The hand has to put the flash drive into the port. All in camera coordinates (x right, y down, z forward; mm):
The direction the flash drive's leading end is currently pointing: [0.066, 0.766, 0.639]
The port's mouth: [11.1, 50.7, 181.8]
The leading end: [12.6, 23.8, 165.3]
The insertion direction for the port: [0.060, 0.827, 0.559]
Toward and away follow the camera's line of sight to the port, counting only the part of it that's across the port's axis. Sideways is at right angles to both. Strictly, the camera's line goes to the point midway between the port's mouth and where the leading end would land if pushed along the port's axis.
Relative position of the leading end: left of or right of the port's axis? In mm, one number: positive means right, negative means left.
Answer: 3.4
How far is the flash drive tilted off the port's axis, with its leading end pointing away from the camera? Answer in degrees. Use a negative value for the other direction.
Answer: 6
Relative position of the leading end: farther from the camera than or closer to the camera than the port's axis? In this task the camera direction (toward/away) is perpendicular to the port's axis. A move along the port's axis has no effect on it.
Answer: Farther
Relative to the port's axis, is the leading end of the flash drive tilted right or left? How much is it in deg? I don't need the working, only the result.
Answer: 0°
